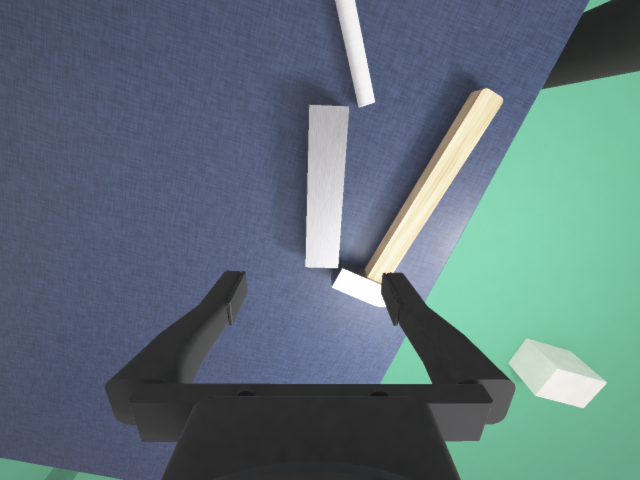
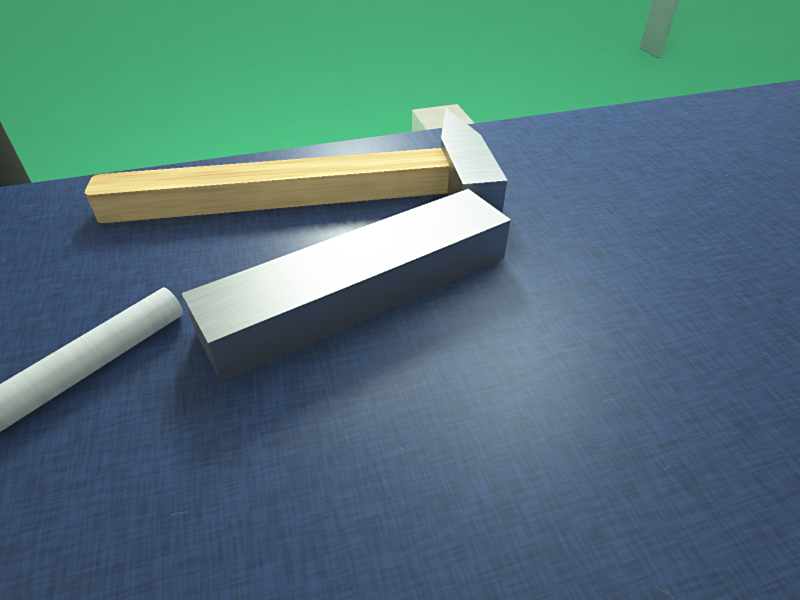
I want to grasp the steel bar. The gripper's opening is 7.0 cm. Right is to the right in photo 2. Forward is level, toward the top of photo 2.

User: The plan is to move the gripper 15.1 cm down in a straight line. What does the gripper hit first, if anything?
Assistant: Nothing
